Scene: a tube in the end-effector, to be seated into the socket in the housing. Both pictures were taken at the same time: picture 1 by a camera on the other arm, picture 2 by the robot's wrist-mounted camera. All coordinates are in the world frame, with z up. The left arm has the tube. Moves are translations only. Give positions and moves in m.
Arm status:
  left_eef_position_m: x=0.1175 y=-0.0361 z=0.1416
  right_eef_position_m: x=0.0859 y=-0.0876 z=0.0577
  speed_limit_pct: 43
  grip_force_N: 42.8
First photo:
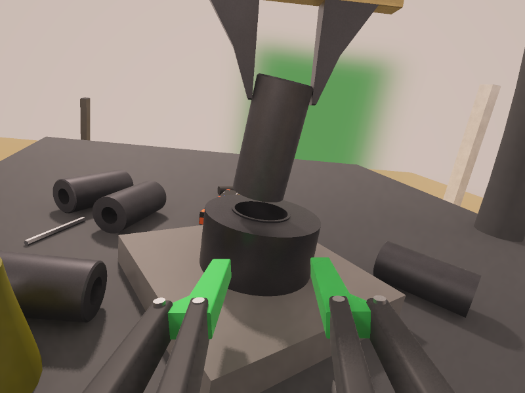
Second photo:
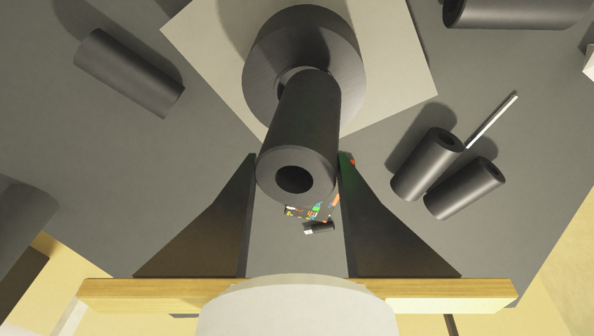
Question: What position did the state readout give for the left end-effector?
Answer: x=0.1175 y=-0.0361 z=0.1416
